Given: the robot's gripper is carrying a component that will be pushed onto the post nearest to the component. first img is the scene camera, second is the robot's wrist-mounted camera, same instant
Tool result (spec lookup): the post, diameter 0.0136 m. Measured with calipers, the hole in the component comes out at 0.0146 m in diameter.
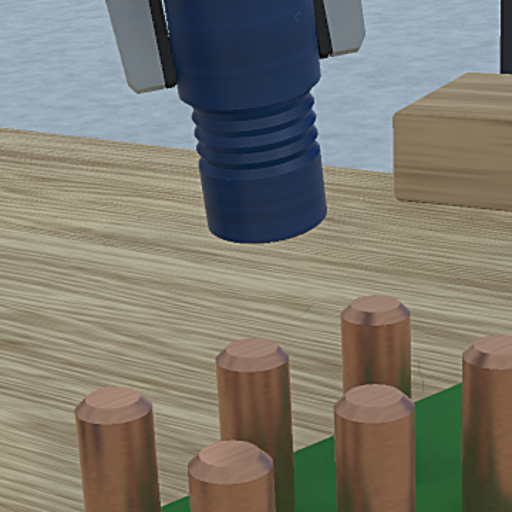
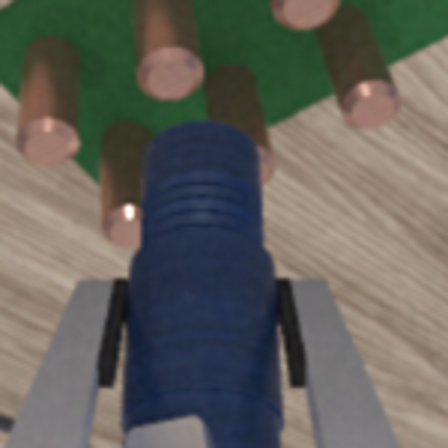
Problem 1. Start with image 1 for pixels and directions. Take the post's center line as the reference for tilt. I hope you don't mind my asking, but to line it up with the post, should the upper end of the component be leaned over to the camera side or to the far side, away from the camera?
Far side
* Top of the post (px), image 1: x=251, y=347
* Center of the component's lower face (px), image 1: x=267, y=218
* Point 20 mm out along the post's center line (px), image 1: x=245, y=243
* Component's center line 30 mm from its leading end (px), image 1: x=245, y=55
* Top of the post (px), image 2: x=171, y=80
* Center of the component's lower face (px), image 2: x=202, y=160
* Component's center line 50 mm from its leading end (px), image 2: x=202, y=408
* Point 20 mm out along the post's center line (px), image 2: x=178, y=144
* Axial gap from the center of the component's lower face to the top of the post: 24.3 mm
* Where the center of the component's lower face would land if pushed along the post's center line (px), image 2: x=190, y=80
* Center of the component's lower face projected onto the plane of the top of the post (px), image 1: x=273, y=346
